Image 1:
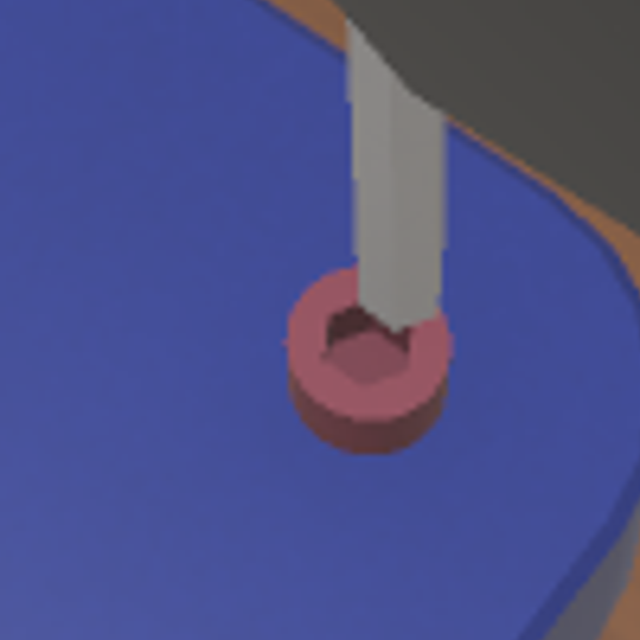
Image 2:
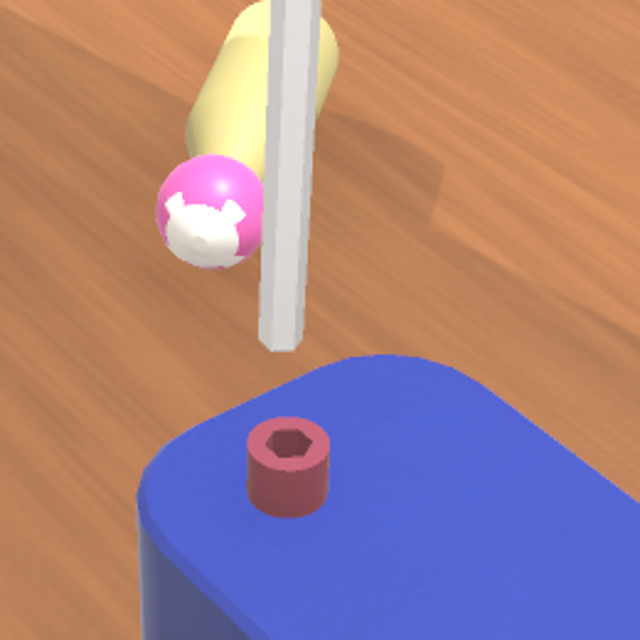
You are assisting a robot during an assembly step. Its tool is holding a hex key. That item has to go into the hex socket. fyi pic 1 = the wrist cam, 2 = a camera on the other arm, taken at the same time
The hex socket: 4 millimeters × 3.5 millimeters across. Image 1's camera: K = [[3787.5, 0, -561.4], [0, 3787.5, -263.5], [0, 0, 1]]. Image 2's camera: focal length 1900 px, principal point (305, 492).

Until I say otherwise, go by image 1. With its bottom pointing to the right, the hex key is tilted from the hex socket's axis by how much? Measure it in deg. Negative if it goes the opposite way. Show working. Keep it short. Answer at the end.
Bottom at (400, 291)
10 mm back along its center line: (399, 202)
If it were straight, that would be at (404, 205)
The difference has a component of 4.9 px to the left
At about 27.31 px/mm, that's 4.9 / 27.31 = 0.2 mm
Its upper end leans asin(0.2 / 10) = 1° that way, so its bottom points to the right
=> +1

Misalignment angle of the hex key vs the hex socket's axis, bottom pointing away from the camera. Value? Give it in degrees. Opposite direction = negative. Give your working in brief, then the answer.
If it were straight, the hex key would be seen about 19° from end-on
It's seen about 19° from end-on
Its upper end leans 19 - 19 = 0°
=> 0

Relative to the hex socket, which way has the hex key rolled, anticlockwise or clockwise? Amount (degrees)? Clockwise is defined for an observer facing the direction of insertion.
Clockwise, 2°
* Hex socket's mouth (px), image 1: (368, 342)
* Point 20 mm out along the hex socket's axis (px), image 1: (371, 177)
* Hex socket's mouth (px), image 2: (288, 443)
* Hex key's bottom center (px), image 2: (280, 340)
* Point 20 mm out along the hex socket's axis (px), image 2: (295, 240)
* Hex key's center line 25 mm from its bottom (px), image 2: (293, 60)
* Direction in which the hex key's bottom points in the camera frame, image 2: [-0.04, 0.73, 0.68]
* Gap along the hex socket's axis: 9.6 mm
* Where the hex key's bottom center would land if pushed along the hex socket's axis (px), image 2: (277, 433)
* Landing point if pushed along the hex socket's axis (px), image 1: (397, 364)

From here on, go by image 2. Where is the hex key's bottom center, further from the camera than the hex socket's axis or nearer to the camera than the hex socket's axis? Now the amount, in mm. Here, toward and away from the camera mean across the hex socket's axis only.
Further, 1.2 mm

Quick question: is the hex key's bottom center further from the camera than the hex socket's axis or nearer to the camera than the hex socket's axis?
Further
